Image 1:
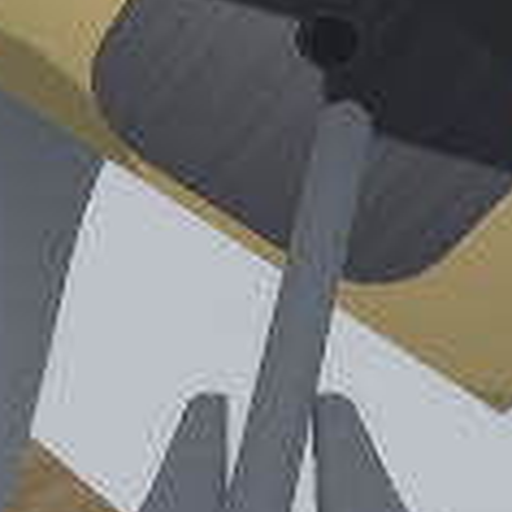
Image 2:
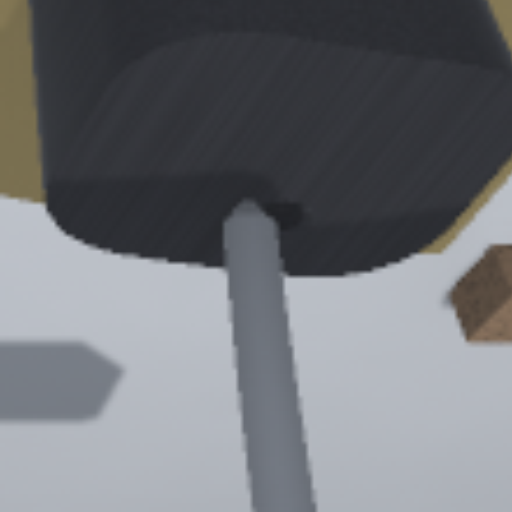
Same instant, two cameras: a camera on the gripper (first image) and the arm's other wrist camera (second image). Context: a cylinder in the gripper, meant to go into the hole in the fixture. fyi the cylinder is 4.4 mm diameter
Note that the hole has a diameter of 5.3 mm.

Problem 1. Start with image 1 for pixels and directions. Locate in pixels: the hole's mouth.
(330, 43)
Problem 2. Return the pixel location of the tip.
(350, 103)
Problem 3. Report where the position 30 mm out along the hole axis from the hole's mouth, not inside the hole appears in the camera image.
(226, 280)
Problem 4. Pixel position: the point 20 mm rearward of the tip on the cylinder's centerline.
(314, 261)
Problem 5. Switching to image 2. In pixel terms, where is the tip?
(247, 202)
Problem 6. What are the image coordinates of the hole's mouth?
(276, 220)
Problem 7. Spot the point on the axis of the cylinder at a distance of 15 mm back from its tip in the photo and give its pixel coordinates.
(263, 346)
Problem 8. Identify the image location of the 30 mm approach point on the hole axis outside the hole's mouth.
(359, 508)
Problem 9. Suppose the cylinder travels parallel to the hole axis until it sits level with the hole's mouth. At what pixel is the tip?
(244, 193)
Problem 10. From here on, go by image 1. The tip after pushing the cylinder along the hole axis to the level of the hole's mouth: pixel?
(353, 96)
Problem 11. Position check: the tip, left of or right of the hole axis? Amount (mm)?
3.6 mm right
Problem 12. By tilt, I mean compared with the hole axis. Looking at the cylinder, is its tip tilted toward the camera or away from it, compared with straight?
away
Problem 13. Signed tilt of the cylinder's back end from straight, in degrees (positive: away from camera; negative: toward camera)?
-2°
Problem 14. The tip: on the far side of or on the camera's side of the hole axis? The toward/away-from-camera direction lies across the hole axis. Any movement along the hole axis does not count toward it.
Far side
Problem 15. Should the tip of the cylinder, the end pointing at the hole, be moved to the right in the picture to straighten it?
Yes
